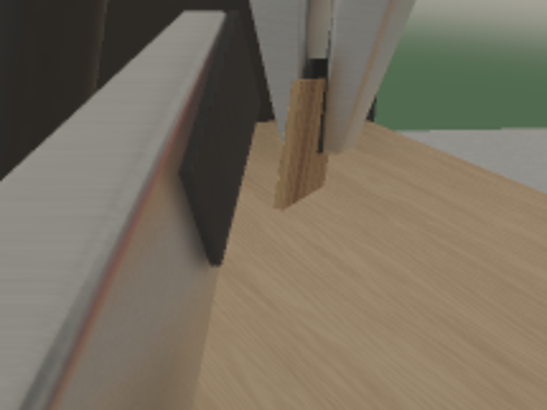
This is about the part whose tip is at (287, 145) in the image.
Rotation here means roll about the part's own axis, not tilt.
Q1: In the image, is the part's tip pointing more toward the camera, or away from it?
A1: toward

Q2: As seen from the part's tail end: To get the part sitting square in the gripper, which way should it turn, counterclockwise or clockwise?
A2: clockwise

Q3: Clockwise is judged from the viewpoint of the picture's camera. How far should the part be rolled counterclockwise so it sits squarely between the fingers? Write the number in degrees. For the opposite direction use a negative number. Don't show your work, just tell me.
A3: 2
